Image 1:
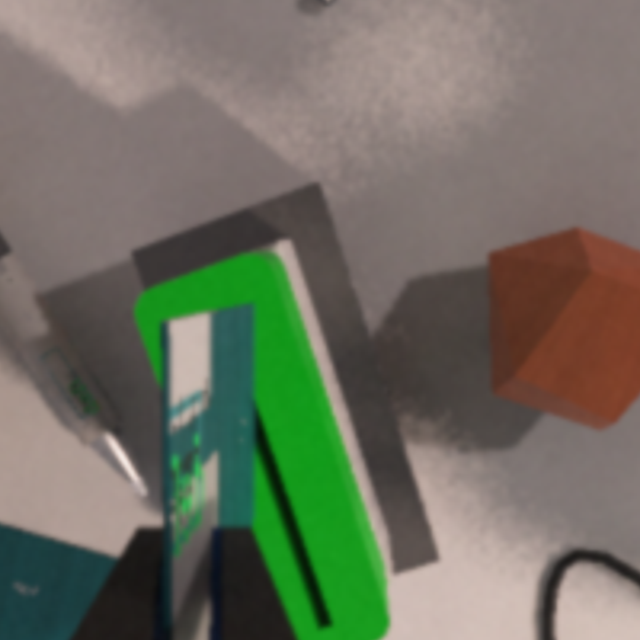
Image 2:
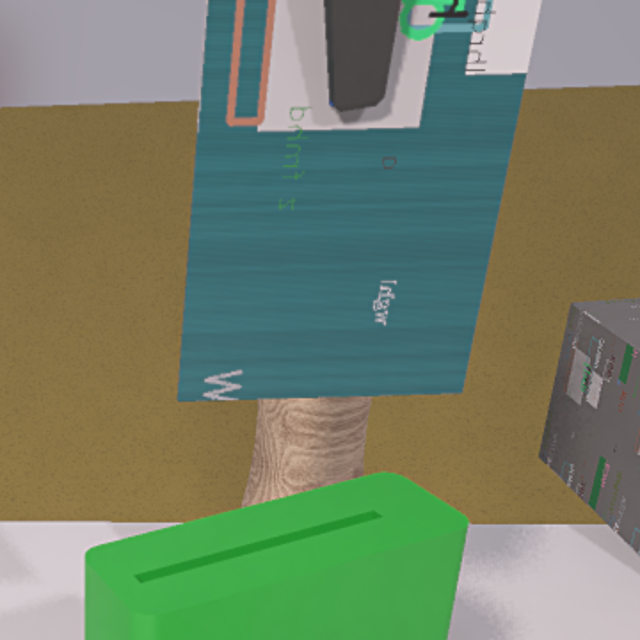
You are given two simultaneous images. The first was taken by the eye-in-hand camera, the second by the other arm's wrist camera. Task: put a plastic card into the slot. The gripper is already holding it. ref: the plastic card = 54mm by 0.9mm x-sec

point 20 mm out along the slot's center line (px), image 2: [269, 456]
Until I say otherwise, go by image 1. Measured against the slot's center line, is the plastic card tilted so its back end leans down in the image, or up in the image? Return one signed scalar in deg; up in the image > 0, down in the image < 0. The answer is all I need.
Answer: 2
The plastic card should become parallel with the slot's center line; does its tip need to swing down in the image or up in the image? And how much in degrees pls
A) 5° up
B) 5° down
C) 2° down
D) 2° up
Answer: D
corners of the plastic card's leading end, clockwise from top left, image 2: [184, 400], [453, 392], [454, 394], [185, 402]
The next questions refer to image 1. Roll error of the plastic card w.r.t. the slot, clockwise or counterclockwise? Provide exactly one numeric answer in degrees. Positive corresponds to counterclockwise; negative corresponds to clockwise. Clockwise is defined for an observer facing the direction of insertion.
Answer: -19
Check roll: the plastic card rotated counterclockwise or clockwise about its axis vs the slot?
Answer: clockwise
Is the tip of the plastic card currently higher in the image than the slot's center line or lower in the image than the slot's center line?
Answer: higher
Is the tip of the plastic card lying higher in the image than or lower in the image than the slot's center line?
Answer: higher
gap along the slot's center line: 30.6 mm
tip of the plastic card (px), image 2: [319, 397]
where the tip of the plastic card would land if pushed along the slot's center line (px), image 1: [264, 442]
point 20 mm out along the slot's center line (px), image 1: [271, 515]
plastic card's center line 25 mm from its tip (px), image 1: [235, 499]
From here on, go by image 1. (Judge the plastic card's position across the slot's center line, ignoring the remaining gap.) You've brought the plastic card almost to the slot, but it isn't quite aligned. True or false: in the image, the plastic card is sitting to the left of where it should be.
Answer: True
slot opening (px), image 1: [278, 492]
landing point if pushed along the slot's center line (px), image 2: [305, 535]
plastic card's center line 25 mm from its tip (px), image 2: [337, 268]
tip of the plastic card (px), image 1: [251, 473]
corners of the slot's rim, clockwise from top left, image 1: [220, 352], [236, 346], [333, 625], [318, 630]
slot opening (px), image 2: [262, 545]
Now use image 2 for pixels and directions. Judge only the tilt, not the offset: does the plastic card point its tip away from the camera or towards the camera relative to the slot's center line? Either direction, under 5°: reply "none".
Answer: none
